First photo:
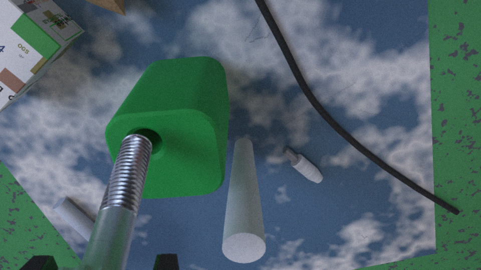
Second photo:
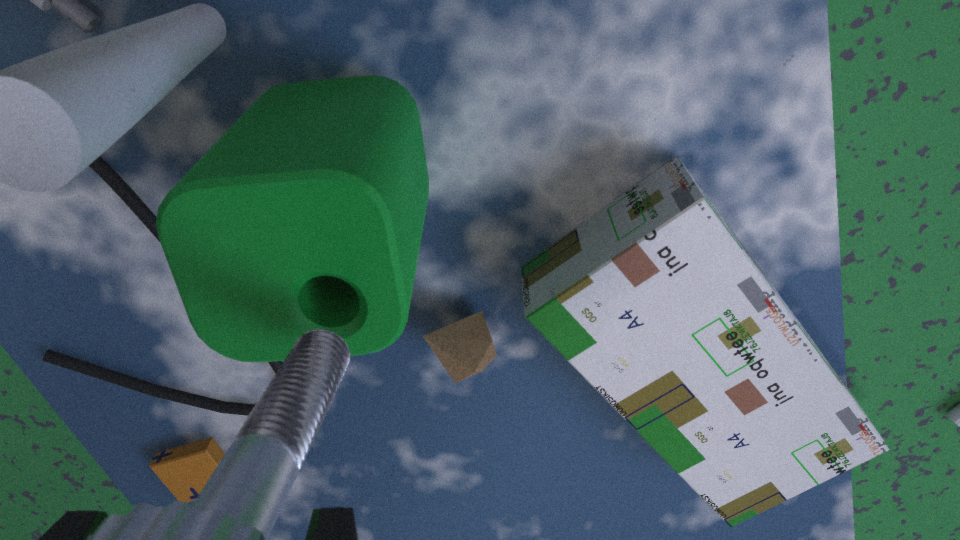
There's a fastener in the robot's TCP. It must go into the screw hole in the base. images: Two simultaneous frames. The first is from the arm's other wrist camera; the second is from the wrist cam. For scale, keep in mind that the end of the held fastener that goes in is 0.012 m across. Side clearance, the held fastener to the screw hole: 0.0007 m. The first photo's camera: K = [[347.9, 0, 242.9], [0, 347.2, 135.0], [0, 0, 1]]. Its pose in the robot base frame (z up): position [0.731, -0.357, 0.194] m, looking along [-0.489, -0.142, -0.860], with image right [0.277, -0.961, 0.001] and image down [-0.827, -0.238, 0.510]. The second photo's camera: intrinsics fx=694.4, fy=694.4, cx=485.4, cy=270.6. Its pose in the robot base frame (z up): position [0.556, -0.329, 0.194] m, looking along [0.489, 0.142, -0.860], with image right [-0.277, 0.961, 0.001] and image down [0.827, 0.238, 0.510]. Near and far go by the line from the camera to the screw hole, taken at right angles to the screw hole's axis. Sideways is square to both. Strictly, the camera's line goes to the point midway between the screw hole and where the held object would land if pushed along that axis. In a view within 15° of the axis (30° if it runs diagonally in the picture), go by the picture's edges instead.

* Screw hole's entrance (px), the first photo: x=145, y=144
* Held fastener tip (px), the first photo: x=137, y=145
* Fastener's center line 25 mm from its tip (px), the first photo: x=124, y=192
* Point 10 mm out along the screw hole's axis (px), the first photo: x=139, y=157
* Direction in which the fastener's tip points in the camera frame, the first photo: [-0.06, -0.62, 0.79]
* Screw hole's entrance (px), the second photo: x=327, y=307
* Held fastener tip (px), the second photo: x=323, y=352
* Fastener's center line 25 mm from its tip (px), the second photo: x=284, y=424
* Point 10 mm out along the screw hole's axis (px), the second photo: x=317, y=334
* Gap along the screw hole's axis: 0.0090 m
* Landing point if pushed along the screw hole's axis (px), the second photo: x=331, y=327
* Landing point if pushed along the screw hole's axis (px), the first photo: x=143, y=133

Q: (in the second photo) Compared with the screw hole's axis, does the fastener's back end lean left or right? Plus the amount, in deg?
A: 6° left

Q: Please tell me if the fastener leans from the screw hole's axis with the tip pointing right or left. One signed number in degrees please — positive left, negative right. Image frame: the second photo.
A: -6

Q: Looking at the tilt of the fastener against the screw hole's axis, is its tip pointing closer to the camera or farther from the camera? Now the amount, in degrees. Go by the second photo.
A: 6° farther

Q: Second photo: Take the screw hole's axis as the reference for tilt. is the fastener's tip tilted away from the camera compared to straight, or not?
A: yes

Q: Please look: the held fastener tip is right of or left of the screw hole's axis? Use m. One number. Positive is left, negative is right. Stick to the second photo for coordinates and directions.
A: -0.0023

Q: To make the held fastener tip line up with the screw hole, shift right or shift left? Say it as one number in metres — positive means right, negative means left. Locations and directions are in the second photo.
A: -0.0023

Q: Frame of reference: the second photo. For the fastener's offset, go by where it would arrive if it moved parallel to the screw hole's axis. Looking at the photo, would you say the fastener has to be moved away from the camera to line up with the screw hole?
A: No

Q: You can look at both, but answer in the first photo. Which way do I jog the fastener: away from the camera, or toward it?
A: away

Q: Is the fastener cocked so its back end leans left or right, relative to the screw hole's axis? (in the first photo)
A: Right
